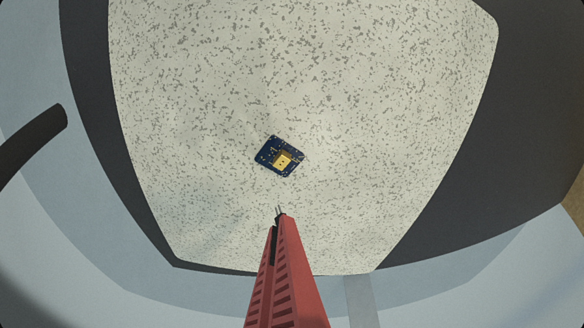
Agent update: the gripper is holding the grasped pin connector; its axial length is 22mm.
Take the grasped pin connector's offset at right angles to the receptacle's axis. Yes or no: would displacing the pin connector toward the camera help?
Yes
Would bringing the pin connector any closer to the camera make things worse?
No
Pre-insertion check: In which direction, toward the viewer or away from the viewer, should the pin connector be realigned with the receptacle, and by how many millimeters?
Toward the viewer, 17.5 mm
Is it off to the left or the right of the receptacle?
left
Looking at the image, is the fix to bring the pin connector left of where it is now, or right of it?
The fix is to bring it right.
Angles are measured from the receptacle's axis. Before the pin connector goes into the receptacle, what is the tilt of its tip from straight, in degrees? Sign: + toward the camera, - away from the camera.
+12°
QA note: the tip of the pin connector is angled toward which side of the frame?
Left
